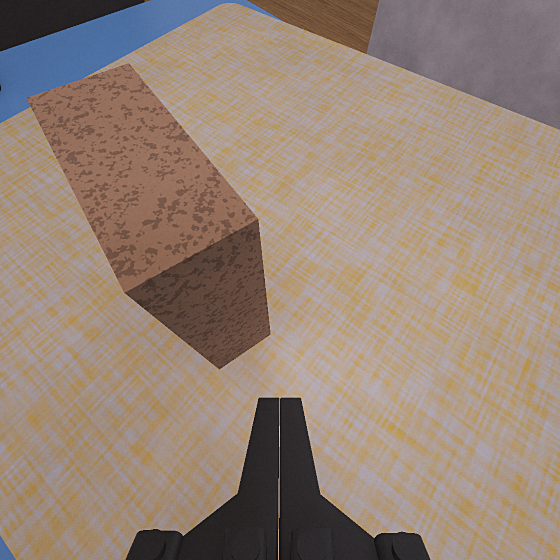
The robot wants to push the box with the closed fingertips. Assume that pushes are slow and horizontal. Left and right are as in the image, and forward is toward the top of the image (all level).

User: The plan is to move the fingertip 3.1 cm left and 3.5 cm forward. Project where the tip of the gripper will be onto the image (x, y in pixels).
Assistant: (192, 306)

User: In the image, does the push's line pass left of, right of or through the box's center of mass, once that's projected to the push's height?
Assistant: Left of it

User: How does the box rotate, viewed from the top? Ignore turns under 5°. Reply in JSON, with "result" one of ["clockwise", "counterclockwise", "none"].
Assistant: {"result": "clockwise"}

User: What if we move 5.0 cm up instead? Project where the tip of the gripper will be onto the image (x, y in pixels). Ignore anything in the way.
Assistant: (279, 417)

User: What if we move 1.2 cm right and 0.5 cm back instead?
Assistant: (321, 436)

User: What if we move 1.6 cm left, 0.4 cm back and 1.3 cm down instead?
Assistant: (232, 430)

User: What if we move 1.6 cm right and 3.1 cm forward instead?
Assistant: (327, 316)
